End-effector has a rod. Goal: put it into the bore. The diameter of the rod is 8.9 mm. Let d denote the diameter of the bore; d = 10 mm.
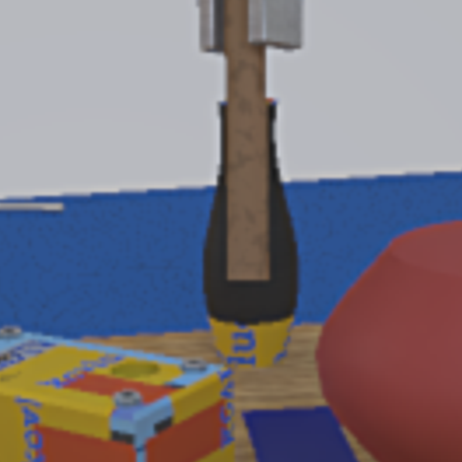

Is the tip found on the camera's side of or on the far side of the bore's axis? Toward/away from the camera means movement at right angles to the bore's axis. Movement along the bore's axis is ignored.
far side
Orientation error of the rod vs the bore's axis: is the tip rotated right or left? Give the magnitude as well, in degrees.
left, 1°
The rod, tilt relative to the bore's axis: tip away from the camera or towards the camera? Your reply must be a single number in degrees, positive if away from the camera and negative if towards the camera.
-14
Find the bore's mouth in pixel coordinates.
[135, 369]
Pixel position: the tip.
[248, 279]
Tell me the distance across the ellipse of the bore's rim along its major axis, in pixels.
50 px
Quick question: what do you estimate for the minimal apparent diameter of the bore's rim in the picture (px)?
15 px
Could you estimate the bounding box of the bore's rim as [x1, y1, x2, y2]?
[110, 362, 160, 377]
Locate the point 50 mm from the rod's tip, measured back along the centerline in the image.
[245, 46]
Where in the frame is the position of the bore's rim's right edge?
[160, 368]
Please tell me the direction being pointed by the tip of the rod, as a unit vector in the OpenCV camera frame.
[0.02, 1.00, 0.09]
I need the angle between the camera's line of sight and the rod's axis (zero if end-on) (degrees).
89°
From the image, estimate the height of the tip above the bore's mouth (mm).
10 mm
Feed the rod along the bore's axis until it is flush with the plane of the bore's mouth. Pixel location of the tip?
[249, 322]
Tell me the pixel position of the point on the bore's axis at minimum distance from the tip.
[133, 323]
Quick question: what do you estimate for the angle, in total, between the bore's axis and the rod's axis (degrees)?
14°
